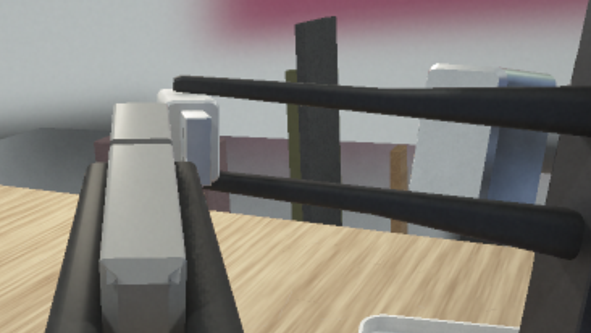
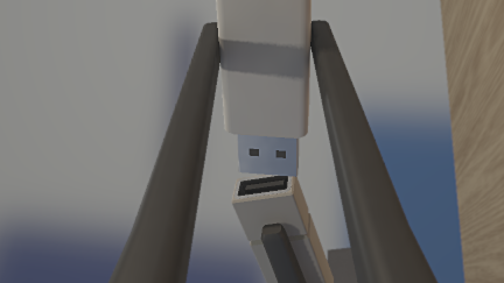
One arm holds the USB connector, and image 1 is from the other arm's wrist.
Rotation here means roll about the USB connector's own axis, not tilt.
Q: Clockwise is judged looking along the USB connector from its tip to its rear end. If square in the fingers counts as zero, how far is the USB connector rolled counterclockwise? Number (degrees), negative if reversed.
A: 8
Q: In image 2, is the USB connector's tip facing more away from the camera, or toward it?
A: Away
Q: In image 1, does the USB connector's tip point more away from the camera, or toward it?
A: Toward
